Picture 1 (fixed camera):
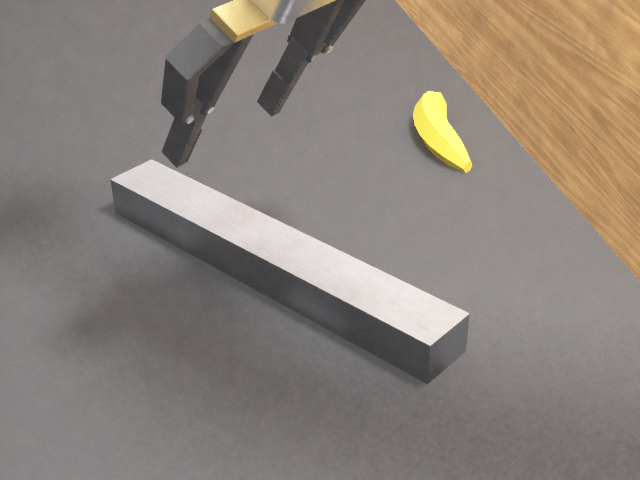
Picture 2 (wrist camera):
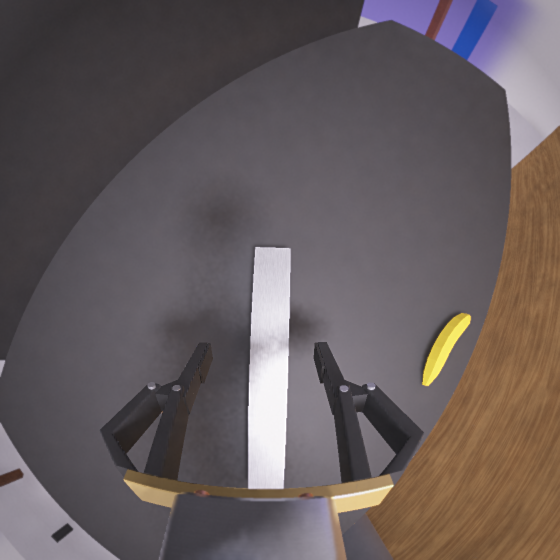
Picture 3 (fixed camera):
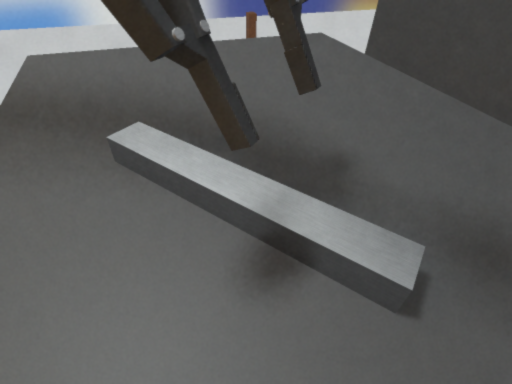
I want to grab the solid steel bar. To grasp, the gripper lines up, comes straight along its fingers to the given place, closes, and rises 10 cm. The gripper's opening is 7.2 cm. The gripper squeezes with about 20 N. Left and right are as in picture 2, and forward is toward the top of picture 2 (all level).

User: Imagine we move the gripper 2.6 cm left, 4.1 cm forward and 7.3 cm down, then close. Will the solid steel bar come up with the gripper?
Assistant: No.

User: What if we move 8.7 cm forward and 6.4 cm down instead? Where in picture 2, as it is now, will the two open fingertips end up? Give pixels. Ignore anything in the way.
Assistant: (231, 260) and (301, 260)

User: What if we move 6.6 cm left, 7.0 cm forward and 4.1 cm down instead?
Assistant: (160, 271) and (232, 269)

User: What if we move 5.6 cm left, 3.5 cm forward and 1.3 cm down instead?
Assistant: (153, 303) and (237, 304)

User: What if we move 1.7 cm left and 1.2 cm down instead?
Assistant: (194, 348) and (288, 350)
